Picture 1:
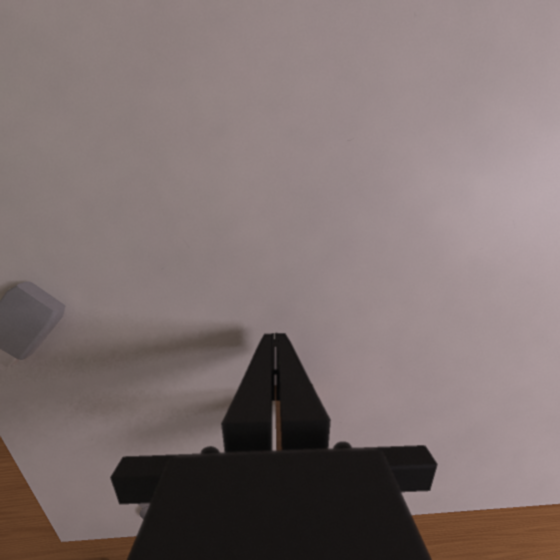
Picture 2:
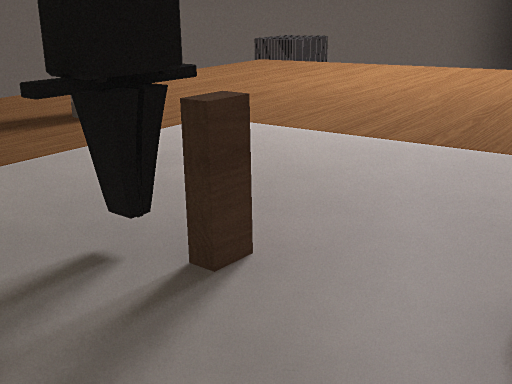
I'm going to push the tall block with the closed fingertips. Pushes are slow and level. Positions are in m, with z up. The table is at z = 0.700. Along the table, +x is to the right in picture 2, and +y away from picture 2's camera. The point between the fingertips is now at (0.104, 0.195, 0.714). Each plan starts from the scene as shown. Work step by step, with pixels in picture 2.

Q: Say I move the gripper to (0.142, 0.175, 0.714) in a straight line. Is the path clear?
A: Path of the gripper's tip: (129, 213) to (207, 226)
Height above the table: 0.014 m to 0.014 m
After 0.025 m, a finger hits the tall block at (215, 92).
Answer: No

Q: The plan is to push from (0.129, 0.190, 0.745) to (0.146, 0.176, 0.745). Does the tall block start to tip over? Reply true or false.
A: Center of mass: (218, 180)
Path: (177, 150) to (213, 157)
The push is 0.045 m up, and the edge of the base is 0.008 m past the center of mass.
Tipping takes table friction over about 0.2, and most tables have more.
Answer: true
